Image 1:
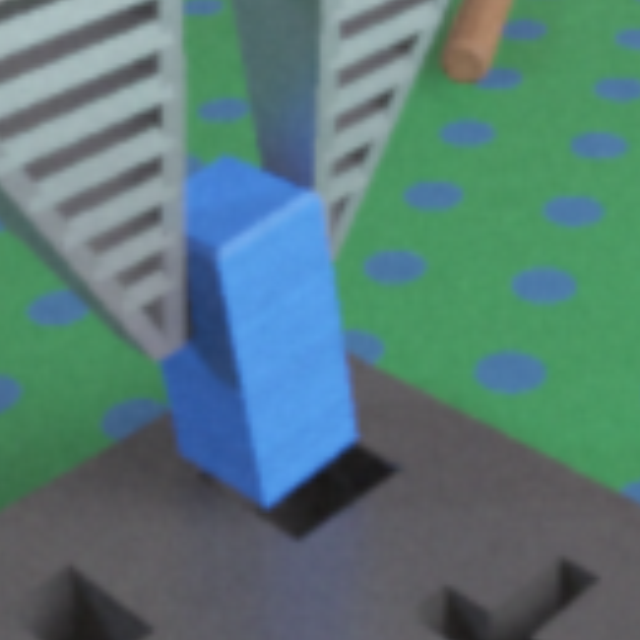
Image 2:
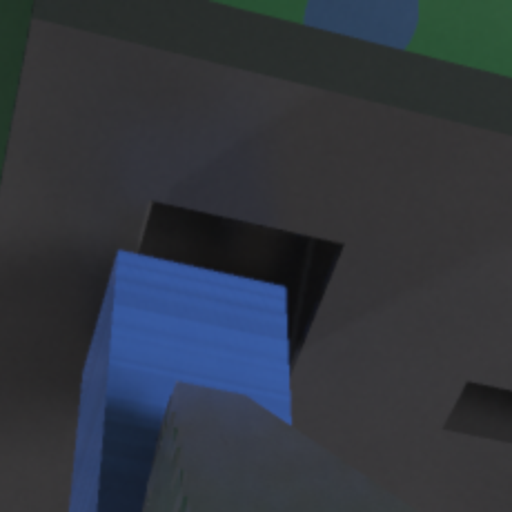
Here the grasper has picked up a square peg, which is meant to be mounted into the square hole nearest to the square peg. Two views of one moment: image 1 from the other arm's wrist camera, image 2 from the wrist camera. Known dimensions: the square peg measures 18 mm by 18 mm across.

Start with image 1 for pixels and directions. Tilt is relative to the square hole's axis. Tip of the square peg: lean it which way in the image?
Left

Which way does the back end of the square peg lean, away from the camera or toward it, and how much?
Toward the camera, 3 degrees.

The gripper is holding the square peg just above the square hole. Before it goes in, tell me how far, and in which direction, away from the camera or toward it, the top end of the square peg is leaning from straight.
3 degrees, toward the camera

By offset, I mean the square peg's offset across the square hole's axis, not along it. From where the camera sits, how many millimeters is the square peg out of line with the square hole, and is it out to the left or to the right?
4.1 mm, to the left

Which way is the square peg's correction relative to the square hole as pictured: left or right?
Right

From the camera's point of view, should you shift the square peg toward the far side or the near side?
The near side
